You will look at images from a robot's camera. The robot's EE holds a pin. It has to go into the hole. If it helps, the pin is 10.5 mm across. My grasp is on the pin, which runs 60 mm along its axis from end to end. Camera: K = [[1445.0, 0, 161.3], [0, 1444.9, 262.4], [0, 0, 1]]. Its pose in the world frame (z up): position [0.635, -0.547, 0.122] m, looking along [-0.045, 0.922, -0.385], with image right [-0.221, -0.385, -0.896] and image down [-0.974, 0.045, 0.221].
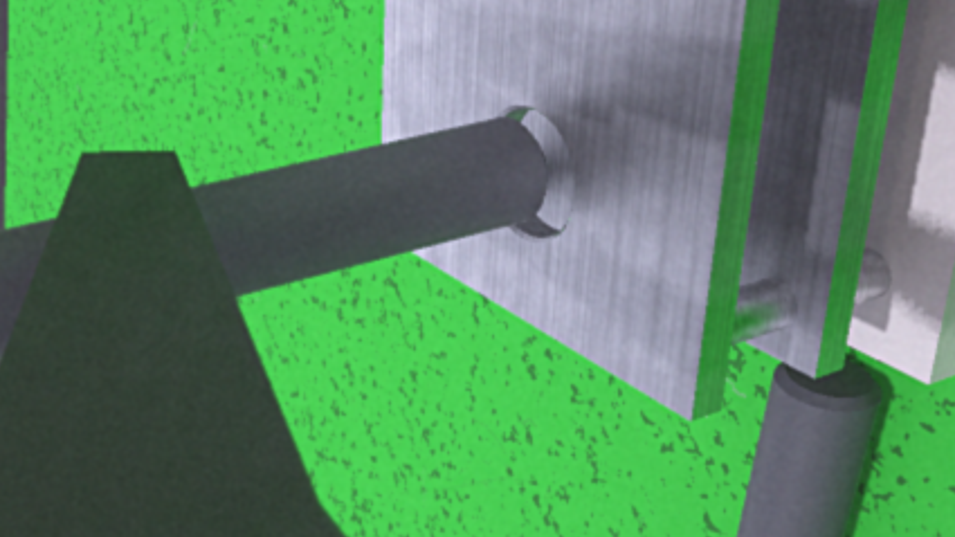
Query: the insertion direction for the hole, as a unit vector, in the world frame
[0.00, 0.00, -1.00]
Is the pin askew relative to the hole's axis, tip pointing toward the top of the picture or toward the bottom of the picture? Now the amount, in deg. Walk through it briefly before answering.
Tip at (519, 167)
50 mm back along its center line: (43, 283)
If it were straight, that would be at (43, 283)
The difference has a component of 0.0 px toward the bottom of the picture
At about 11.89 px/mm, that's 0.0 / 11.89 = 0.0 mm
Its back end leans asin(0.0 / 50) = 0° that way
Answer: 0°
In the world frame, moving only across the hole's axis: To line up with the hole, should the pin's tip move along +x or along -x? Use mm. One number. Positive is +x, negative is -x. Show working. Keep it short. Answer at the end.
Move toward the bottom of the picture ≈ 0.8 mm, along [-1.00, -0.05, 0.00]
Move to the far side ≈ 0.4 mm, along [-0.05, 1.00, 0.00]
x: 0.8 × -1.0 + 0.4 × -0.05 = -0.8 mm
Answer: -0.8
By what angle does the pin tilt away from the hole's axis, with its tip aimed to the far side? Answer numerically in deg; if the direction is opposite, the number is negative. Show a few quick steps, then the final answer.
If it were straight, the pin would be seen about 53° from end-on
It's seen about 53° from end-on
Its back end leans 53 - 53 = 0°
Answer: 0
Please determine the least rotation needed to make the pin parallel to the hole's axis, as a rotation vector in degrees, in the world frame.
[0, 0, 0]
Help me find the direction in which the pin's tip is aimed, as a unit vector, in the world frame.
[0.00, 0.00, -1.00]
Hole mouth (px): (527, 174)
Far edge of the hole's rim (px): (488, 183)
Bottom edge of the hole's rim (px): (543, 238)
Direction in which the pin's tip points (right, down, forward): [0.89, -0.22, 0.39]
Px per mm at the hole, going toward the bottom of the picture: 10.2
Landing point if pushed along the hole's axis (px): (527, 165)
